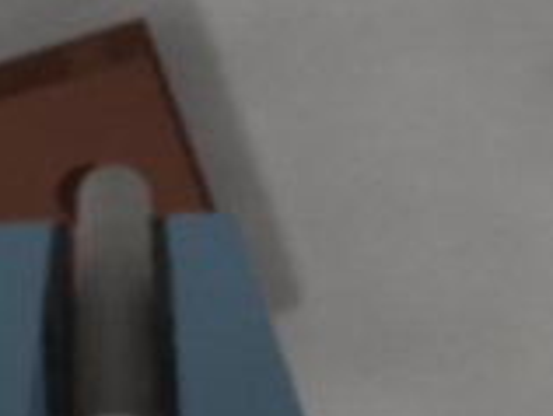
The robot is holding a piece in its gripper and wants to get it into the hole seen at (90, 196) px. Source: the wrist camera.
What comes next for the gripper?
Move the piece 2.9 mm to the left and 7.1 mm away from the viewer. Then guide it straight in.

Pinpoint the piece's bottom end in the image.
[114, 195]

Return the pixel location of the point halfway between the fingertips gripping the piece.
[114, 306]

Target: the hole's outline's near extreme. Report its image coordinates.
[90, 164]

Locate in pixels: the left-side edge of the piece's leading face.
[79, 195]

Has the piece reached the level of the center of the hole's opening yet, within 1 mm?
No

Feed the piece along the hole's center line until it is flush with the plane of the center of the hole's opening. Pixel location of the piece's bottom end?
[113, 145]

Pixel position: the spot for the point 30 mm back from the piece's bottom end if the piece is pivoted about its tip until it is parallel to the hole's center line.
[117, 390]

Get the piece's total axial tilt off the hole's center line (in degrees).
2°
